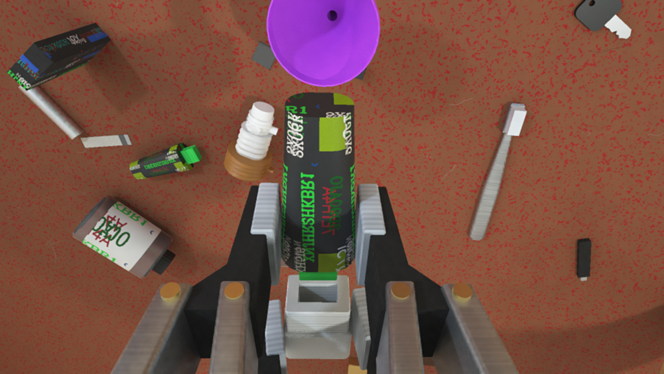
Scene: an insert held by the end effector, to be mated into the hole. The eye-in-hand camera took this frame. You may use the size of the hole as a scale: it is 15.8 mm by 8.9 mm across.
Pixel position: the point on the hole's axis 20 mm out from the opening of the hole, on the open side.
(318,259)

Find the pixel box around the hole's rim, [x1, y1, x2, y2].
[297, 283, 338, 302]

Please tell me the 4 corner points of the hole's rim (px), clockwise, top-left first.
(299,283), (337,283), (338,302), (297,302)

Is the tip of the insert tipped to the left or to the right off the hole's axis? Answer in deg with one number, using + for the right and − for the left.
0

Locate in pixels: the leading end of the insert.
(318,273)

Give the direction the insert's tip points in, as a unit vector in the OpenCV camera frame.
[-0.03, 0.78, 0.63]

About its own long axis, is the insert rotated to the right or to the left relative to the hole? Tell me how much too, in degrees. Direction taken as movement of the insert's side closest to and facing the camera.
1° right

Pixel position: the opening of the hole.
(318,292)

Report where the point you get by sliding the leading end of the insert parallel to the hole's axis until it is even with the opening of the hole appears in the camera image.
(317,296)

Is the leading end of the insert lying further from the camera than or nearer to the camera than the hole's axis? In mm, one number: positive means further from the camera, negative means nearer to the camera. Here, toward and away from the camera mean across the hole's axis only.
-1.6

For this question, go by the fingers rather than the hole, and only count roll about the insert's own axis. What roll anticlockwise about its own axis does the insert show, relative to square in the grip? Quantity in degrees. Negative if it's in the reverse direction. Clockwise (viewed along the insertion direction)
0
